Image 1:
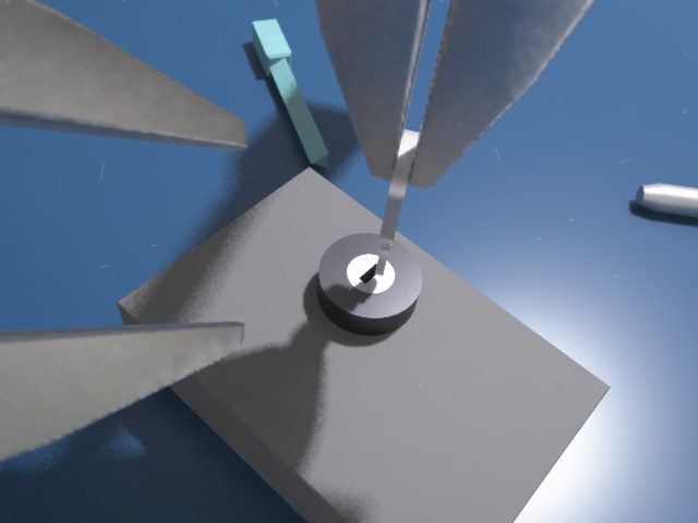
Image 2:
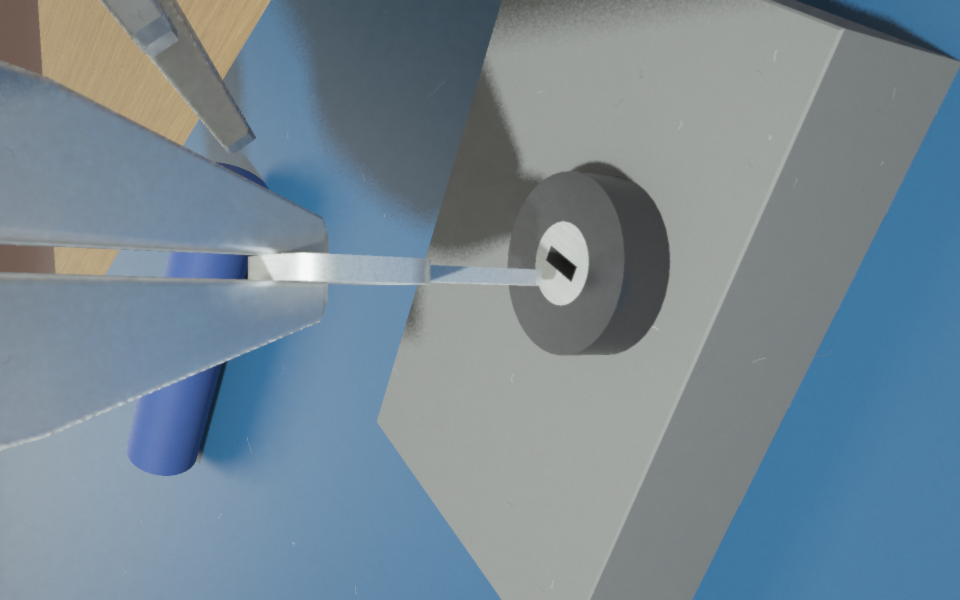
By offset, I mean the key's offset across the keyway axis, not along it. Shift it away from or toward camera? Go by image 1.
Away
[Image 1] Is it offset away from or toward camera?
Toward
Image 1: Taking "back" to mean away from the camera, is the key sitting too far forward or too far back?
too far forward
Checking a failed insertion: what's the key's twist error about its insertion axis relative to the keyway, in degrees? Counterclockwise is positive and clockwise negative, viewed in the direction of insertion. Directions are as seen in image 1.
29.0°
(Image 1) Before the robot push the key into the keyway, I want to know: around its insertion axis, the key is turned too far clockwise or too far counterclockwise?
Too far counterclockwise
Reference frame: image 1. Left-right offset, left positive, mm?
-2.3 mm
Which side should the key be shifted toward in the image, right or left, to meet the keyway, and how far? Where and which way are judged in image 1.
Left, 2.3 mm
